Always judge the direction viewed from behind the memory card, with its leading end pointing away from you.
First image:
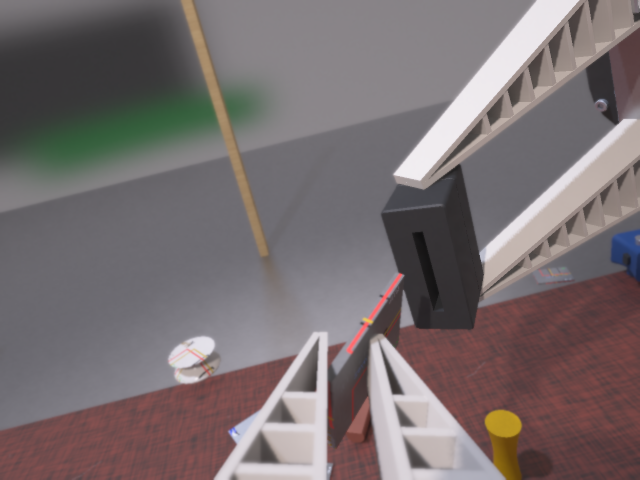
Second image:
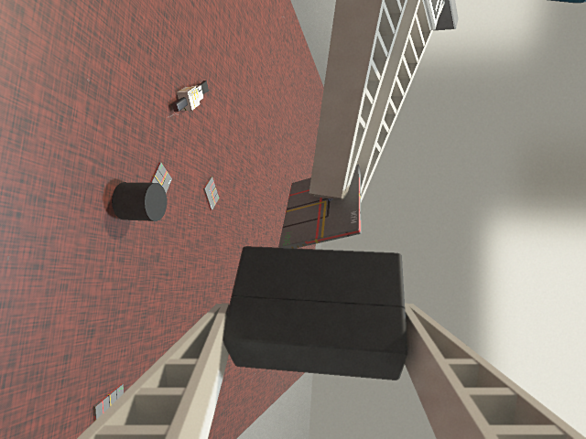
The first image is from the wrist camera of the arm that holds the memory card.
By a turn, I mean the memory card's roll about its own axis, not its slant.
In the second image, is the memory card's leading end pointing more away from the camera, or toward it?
Toward
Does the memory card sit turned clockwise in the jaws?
No
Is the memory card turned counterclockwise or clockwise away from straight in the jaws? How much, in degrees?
Counterclockwise, 4°
